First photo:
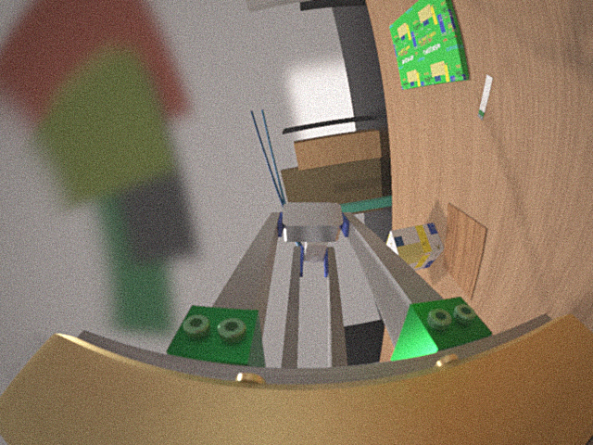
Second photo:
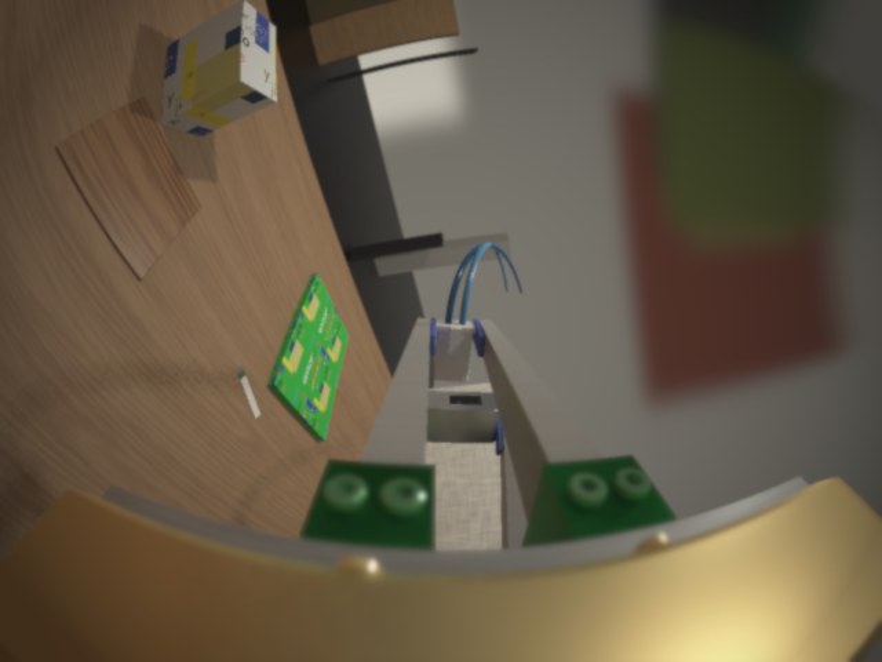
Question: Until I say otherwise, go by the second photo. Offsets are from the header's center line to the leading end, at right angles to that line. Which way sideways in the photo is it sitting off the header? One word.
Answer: left
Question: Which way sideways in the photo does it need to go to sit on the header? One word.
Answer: right
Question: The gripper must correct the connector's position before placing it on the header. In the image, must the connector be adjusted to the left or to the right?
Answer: To the right
